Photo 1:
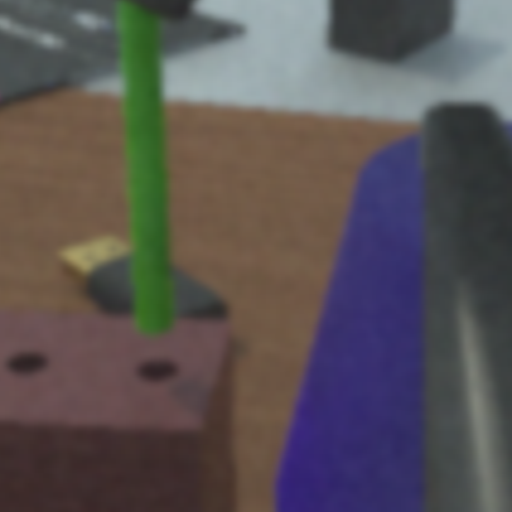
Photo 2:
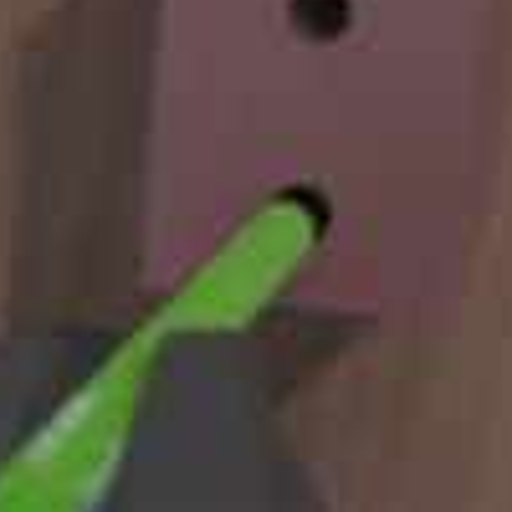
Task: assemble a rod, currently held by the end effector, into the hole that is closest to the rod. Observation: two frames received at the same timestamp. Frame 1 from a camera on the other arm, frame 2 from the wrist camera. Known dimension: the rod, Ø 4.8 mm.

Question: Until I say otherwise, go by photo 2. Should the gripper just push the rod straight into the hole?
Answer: Yes. It's lined up and straight, so guide it straight in.
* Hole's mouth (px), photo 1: [157, 369]
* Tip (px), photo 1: [155, 325]
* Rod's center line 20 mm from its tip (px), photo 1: [148, 184]
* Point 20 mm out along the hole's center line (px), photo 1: [150, 234]
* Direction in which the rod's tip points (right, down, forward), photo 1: [-0.06, 0.89, 0.45]
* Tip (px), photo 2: [283, 232]
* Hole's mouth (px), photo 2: [299, 215]
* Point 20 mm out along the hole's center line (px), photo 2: [248, 270]
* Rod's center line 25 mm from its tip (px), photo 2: [211, 310]
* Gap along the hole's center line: 7 mm
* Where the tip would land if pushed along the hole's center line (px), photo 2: [299, 215]
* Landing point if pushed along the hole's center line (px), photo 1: [157, 369]
